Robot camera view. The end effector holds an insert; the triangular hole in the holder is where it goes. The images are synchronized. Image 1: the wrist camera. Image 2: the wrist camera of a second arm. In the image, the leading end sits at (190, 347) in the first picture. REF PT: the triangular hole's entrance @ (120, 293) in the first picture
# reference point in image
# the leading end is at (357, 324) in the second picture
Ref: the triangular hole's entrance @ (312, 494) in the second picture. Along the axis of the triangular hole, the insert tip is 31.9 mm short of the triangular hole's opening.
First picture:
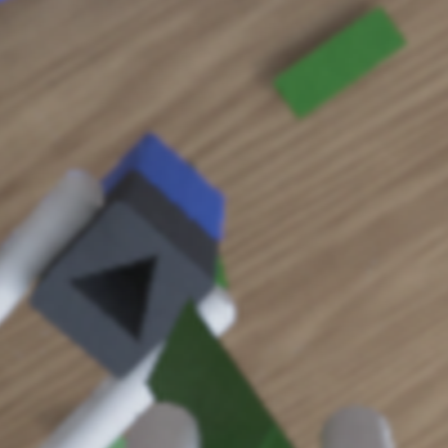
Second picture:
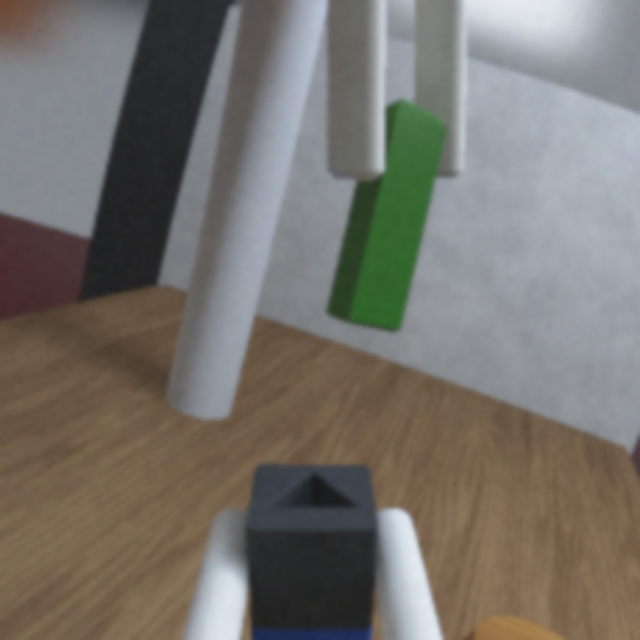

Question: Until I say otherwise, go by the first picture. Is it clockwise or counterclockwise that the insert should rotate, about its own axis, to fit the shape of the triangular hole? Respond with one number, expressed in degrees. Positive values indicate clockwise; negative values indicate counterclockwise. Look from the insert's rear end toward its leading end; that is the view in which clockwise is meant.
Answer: 44
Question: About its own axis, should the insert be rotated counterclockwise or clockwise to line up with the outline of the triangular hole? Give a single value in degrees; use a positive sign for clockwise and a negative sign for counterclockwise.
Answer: 44
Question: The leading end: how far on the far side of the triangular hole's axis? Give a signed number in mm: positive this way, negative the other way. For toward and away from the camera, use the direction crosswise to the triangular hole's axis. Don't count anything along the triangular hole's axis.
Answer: -6.8
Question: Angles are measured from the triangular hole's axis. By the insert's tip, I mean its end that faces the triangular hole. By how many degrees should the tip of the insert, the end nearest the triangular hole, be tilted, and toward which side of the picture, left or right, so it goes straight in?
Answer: 17° to the right
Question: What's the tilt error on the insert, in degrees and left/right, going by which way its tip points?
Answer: 17° left
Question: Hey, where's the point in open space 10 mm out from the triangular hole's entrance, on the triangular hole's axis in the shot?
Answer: (113, 313)
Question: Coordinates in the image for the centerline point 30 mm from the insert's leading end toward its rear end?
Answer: (243, 432)
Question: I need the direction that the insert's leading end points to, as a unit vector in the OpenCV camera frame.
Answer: [-0.30, -0.33, 0.89]
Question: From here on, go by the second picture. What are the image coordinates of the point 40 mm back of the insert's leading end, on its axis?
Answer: (401, 135)
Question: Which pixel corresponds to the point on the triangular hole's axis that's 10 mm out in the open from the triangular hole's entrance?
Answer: (312, 449)
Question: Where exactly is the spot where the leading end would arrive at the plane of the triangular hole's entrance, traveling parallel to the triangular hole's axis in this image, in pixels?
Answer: (353, 466)
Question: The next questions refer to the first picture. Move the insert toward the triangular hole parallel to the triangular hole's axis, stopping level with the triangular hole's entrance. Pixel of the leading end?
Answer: (200, 278)
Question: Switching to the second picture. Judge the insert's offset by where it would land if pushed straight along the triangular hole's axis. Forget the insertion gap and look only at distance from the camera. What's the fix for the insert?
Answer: Move it toward the camera.
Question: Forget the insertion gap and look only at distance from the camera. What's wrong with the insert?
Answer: Too far from the camera.
